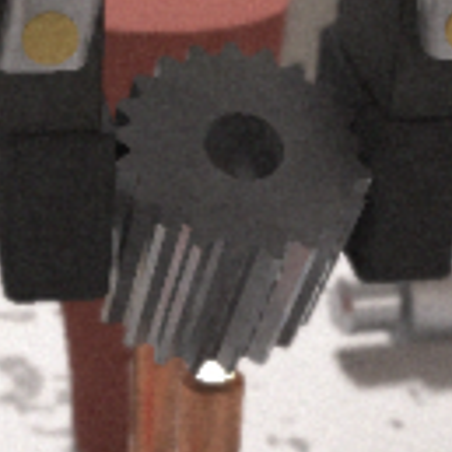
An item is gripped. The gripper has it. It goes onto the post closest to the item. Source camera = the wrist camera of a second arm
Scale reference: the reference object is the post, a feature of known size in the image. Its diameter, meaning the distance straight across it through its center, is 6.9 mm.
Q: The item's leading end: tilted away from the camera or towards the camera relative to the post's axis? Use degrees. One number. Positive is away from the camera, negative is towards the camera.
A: 32
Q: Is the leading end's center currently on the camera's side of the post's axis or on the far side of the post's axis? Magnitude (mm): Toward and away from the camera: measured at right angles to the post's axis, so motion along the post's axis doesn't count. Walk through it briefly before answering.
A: Leading end at (201, 270), post at (212, 369)
Gap along the axis ≈ 12.7 mm
Pushed straight on, it lands at (196, 382)
Its miss has a component of 14.2 px towards the camera
Scale that way ≈ 4.78 px/mm
Offset = 14.2 / 4.78 = 3.0 mm
=> camera's side, 3.0 mm
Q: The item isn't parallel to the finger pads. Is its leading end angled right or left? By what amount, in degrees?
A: left, 2 degrees
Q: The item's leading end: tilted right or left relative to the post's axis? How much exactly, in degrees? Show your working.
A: Leading end at (201, 270)
20 mm back along its center line: (241, 152)
If it were straight, that would be at (209, 76)
The difference has a component of 34.9 px right
At about 11.04 px/mm, that's 34.9 / 11.04 = 3.2 mm
Its tail end leans asin(3.2 / 20) = 9° that way, so its leading end points left
=> left, 9 degrees
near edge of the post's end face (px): (212, 380)
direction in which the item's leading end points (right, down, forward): [-0.09, 0.50, 0.86]
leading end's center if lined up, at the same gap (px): (218, 257)
